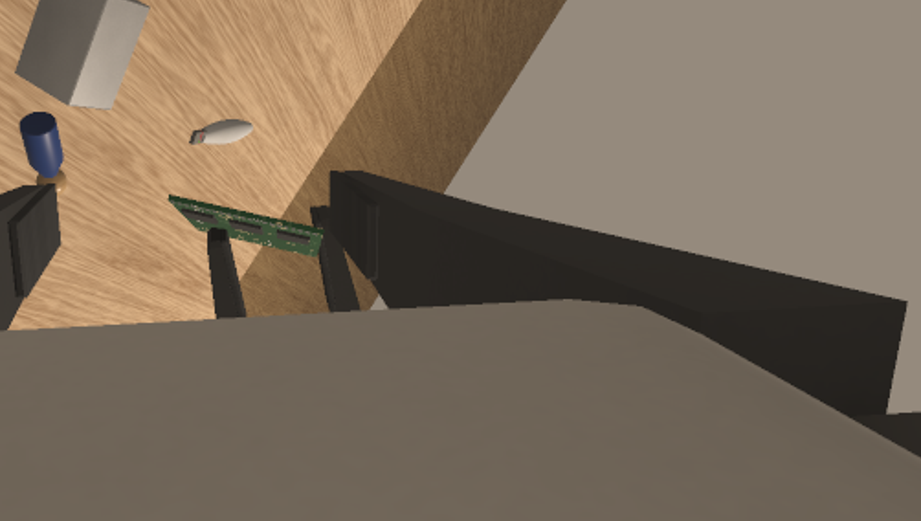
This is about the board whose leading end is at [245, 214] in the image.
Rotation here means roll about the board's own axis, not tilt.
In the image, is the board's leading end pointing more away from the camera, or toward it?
toward
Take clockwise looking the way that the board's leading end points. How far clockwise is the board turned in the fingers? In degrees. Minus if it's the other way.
-24
